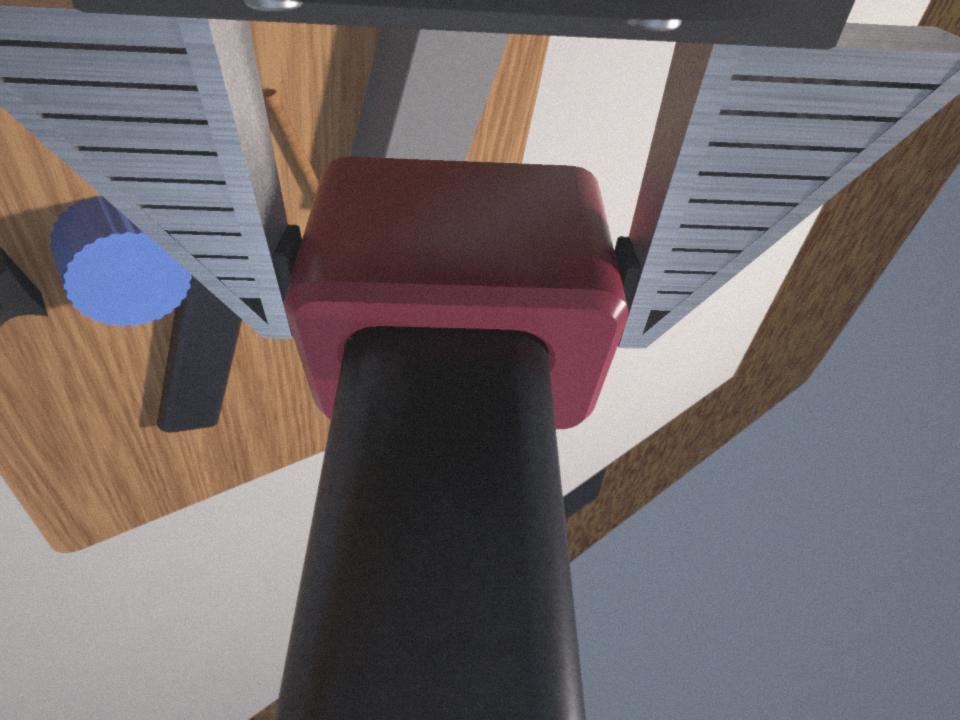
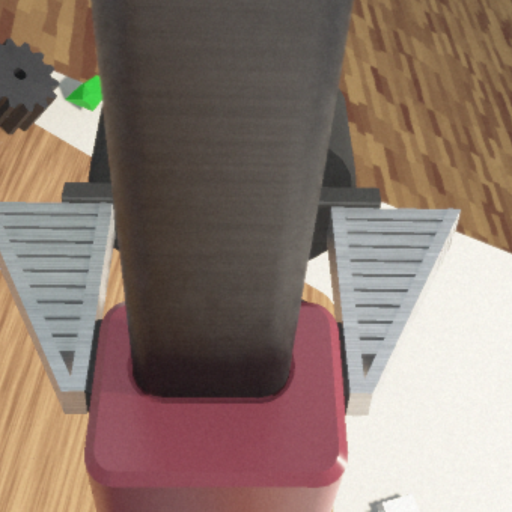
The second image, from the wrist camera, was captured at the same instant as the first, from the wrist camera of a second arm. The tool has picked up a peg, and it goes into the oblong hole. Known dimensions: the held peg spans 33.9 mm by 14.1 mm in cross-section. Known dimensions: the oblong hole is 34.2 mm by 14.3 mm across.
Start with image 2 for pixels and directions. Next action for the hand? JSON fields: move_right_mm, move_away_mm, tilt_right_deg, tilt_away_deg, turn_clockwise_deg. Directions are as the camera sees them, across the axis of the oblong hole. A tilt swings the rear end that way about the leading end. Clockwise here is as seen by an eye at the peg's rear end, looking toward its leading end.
{"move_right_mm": 0.0, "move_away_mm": 0.0, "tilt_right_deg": 0, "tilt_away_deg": 0, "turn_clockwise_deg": 0}
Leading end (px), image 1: (446, 361)
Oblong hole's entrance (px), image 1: (446, 360)
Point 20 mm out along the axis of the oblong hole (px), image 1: (442, 469)
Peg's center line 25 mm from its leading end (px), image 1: (441, 502)
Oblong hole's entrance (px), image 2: (211, 364)
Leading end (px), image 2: (211, 363)
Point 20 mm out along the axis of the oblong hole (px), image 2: (212, 320)
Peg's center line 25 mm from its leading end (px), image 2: (213, 308)
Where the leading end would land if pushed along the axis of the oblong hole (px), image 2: (211, 364)
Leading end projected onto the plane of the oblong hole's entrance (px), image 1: (446, 360)
